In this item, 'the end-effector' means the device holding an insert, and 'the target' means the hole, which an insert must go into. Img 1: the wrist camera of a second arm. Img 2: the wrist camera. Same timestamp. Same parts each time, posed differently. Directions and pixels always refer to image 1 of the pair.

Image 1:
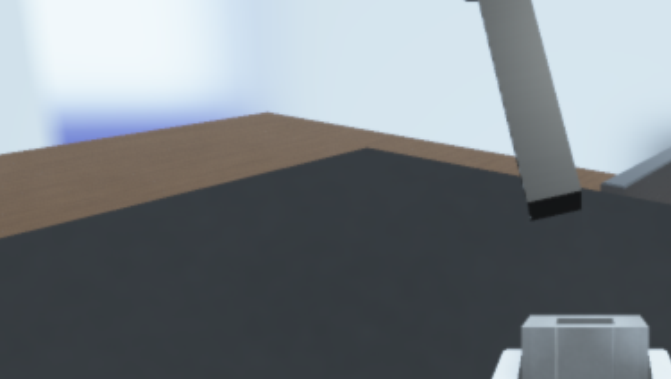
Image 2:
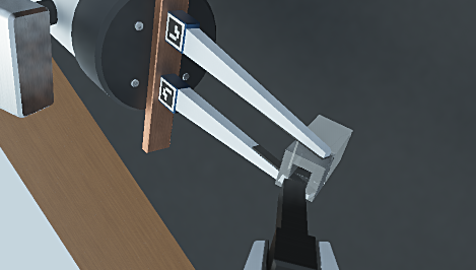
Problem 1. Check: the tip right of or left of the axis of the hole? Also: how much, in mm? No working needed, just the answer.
5.1 mm left
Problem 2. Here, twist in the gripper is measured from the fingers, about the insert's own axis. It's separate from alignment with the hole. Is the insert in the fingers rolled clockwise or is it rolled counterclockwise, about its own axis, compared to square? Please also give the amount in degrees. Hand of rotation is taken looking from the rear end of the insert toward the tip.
15 deg clockwise
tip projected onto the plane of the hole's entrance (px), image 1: (555, 319)
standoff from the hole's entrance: 19.6 mm

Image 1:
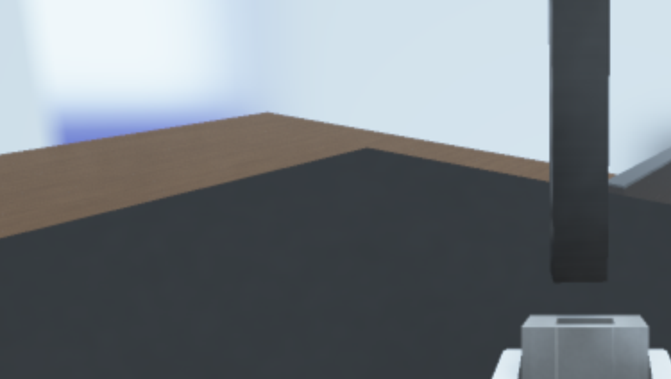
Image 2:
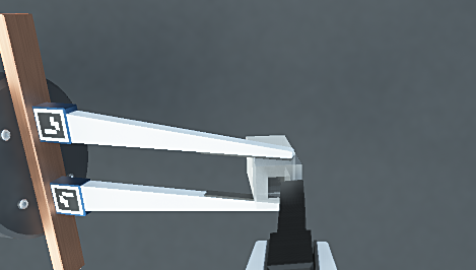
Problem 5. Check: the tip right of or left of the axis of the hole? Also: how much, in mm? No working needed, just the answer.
1.2 mm left
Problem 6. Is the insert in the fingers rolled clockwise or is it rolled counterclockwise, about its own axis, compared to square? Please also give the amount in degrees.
6 deg counterclockwise
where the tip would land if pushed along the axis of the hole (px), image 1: (578, 318)
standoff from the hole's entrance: 7.4 mm

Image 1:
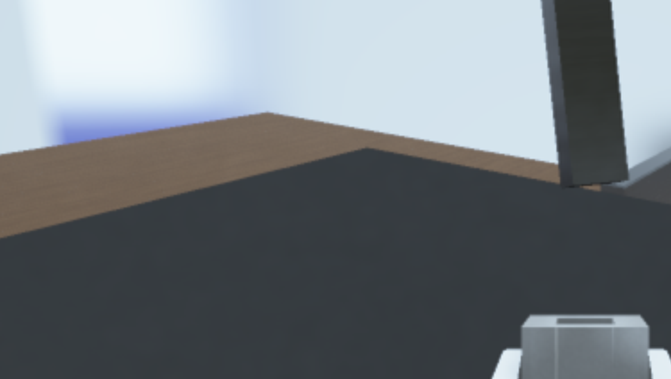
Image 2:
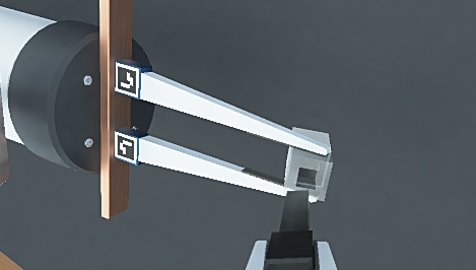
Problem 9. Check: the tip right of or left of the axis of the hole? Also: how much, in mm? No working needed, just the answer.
1.5 mm right
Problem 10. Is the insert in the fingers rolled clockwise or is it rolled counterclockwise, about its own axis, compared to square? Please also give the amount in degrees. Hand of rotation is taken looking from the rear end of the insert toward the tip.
4 deg counterclockwise
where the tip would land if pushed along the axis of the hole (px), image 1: (594, 323)
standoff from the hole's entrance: 22.9 mm

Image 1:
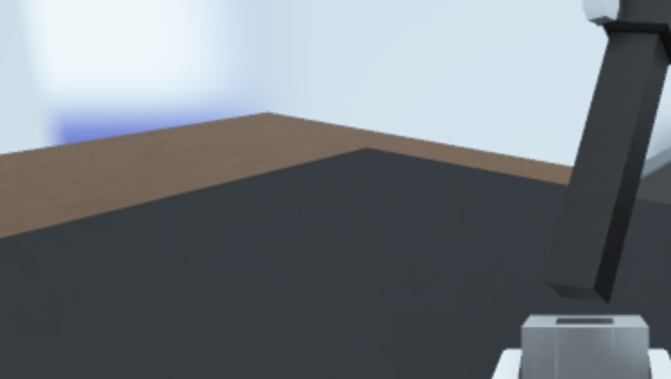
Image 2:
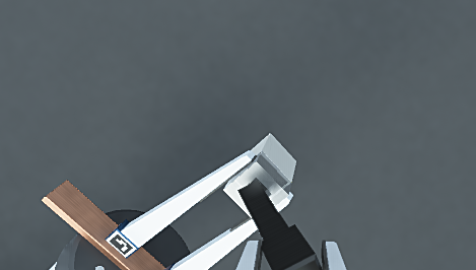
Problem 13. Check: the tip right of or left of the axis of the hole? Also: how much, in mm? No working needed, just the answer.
1.5 mm left
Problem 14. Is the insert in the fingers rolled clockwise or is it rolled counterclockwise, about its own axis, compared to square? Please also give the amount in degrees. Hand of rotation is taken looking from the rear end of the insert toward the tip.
23 deg counterclockwise
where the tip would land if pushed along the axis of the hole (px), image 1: (576, 321)
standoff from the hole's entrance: 4.8 mm

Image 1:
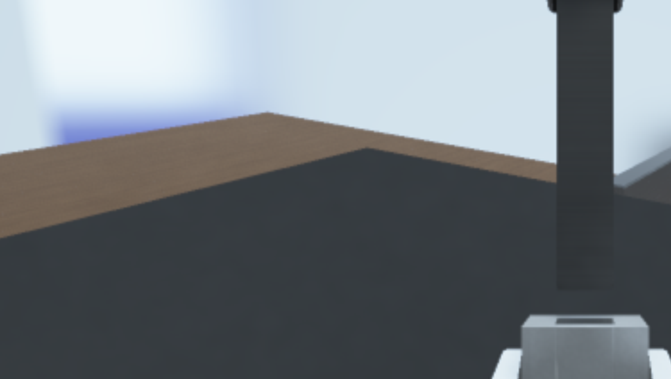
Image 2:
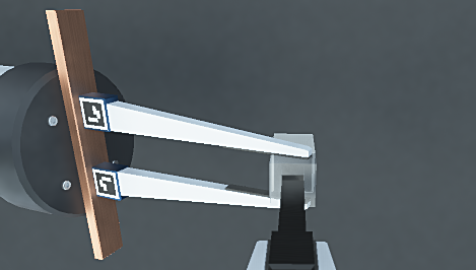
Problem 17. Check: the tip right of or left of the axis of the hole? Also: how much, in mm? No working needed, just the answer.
0.0 mm
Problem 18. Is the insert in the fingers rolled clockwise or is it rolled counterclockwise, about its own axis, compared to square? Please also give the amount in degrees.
0 deg
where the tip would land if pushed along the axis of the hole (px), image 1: (585, 321)
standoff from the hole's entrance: 5.4 mm

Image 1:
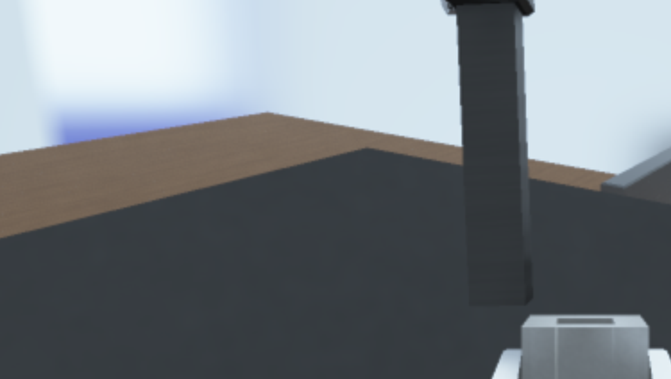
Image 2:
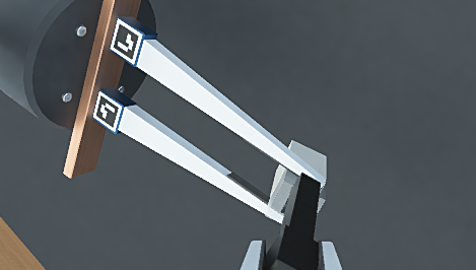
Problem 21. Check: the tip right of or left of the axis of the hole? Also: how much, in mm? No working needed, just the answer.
14.0 mm left
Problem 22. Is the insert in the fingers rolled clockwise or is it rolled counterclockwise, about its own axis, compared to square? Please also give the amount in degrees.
29 deg clockwise
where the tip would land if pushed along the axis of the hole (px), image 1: (502, 321)
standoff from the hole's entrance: 3.3 mm
